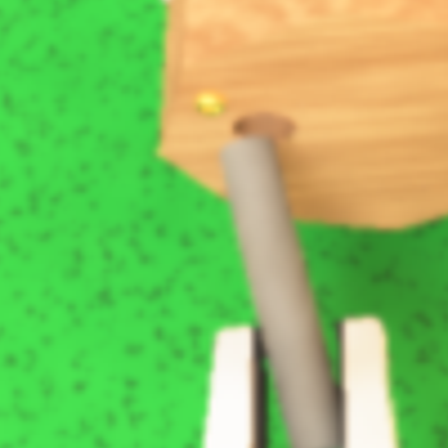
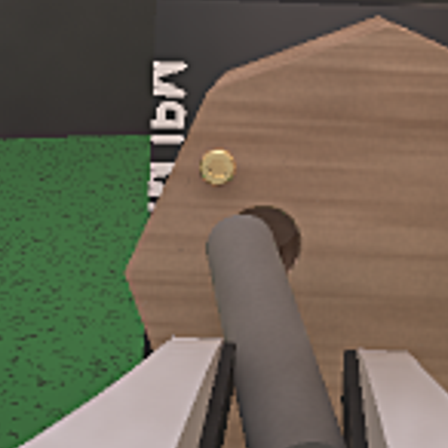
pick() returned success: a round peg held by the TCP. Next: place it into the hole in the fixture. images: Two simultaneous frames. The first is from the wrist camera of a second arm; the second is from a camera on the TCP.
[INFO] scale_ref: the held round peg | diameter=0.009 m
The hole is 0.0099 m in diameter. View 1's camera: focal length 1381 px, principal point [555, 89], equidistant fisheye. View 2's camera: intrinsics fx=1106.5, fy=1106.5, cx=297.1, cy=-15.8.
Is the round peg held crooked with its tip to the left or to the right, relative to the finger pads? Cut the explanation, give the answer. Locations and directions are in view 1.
Left
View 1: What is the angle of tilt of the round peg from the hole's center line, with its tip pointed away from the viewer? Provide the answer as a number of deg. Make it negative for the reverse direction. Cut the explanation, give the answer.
-9
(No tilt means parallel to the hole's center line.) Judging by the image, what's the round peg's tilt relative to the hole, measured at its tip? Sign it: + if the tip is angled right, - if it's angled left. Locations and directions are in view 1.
-13°
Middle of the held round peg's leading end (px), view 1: [246, 148]
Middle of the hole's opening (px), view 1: [265, 129]
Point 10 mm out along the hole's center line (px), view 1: [264, 185]
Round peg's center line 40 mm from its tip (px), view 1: [308, 395]
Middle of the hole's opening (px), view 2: [263, 243]
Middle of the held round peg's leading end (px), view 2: [240, 246]
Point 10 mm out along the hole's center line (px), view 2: [259, 263]
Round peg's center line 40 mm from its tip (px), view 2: [290, 427]
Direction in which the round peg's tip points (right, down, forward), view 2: [-0.17, -0.21, 0.96]
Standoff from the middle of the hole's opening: 3 mm
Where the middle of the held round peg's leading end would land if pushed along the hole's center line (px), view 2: [241, 240]
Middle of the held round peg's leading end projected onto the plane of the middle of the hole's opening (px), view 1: [246, 130]
